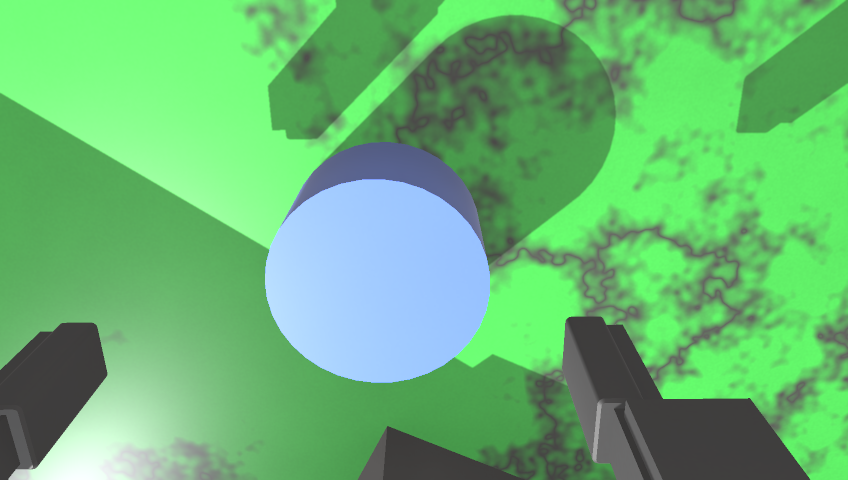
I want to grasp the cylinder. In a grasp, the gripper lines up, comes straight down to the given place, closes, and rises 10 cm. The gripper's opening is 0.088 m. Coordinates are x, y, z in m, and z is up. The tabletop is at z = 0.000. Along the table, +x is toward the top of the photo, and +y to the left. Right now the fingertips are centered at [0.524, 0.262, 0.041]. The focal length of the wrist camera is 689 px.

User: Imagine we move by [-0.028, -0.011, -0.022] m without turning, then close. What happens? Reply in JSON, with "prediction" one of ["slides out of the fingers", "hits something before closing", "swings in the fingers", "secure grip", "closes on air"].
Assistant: {"prediction": "closes on air"}

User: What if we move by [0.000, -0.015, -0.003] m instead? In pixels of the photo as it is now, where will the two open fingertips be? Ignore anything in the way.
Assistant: [186, 340] and [635, 334]

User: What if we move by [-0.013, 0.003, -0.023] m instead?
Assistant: [141, 347] and [525, 343]

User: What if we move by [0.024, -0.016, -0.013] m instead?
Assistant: [191, 210] and [642, 204]

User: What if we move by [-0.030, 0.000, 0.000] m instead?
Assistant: [128, 475] and [552, 470]

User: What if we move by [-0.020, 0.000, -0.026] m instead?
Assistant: [165, 366] and [536, 362]
